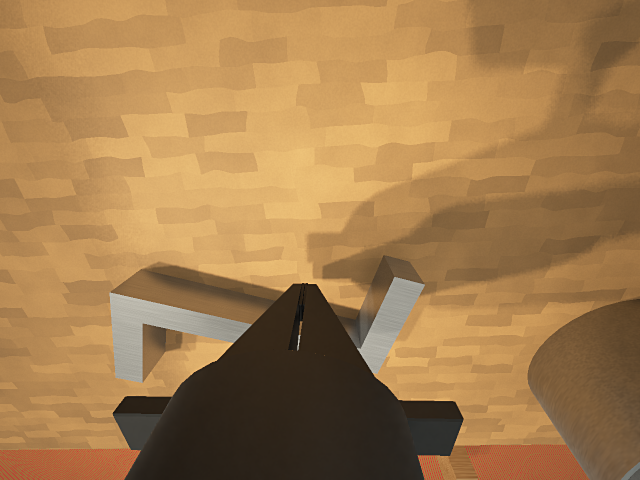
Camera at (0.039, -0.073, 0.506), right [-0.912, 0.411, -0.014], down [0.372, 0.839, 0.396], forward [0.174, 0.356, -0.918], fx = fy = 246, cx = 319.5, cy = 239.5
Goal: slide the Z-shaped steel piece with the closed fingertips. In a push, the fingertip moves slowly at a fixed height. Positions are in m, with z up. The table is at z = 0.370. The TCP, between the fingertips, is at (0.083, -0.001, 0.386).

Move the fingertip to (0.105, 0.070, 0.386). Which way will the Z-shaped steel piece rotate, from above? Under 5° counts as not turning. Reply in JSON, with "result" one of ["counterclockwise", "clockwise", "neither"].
{"result": "clockwise"}

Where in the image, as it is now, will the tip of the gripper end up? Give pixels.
(319, 378)

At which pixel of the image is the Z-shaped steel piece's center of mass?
(258, 321)

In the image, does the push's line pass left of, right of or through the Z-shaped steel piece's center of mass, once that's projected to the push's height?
Right of it
